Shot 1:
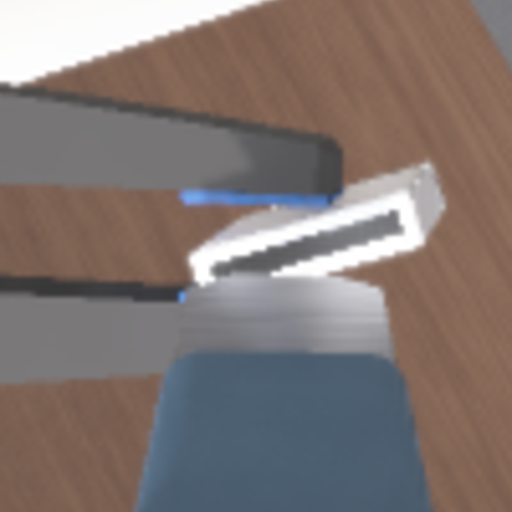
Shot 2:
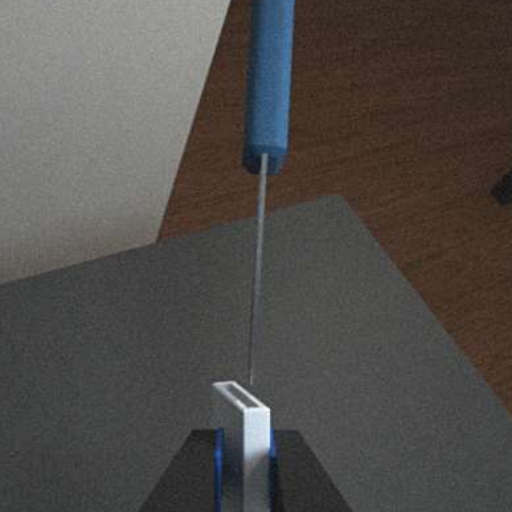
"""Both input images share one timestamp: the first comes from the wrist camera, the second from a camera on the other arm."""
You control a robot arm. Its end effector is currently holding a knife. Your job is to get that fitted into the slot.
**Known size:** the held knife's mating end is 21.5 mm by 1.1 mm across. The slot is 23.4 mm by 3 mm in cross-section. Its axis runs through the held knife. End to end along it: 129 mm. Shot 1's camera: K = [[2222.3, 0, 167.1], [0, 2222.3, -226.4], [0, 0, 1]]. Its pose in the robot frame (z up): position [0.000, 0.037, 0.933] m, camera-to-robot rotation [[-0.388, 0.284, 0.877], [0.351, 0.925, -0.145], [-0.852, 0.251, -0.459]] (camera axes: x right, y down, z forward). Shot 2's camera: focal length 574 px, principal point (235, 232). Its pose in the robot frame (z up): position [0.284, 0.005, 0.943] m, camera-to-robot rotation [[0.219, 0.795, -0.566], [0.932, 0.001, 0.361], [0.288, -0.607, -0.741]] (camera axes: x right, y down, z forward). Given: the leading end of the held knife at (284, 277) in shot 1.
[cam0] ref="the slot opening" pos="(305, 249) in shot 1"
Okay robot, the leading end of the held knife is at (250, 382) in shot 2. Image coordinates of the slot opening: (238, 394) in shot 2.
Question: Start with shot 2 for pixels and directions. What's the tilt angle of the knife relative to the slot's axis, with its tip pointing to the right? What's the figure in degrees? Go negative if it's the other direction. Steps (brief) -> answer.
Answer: Tip at (250, 382)
50 mm back along its center line: (261, 181)
If it were straight, that would be at (249, 176)
The difference has a component of 13.3 px to the right
At about 4.01 px/mm, that's 13.3 / 4.01 = 3.3 mm
Its rear end leans asin(3.3 / 50) = 4° that way, so its tip points to the left
So: -4
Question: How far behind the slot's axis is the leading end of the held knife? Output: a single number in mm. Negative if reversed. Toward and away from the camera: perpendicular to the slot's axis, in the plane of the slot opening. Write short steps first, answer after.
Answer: Tip at (250, 382), slot at (238, 394)
Gap along the axis ≈ 3.4 mm
Pushed straight in, it lands at (250, 396)
Its miss has a component of 2.2 px toward the viewer
Scale that way ≈ 1.1 px/mm
Offset = 2.2 / 1.1 = 2.0 mm
So: -2.0
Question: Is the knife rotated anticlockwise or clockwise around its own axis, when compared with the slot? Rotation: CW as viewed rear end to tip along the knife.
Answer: Clockwise
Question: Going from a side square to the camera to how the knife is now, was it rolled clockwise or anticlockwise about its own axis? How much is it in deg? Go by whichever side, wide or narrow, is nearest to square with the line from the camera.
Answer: 2 degrees anticlockwise
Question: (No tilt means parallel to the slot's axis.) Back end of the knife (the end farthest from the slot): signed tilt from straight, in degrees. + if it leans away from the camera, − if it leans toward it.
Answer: 8°
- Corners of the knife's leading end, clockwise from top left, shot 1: (233, 274), (334, 275), (334, 280), (233, 279)
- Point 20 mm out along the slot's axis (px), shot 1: (280, 273)
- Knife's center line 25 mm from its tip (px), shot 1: (284, 329)
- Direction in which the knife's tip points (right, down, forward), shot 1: [0.05, 0.01, 1.00]
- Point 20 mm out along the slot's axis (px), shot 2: (238, 312)
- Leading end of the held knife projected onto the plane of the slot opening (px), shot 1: (288, 273)
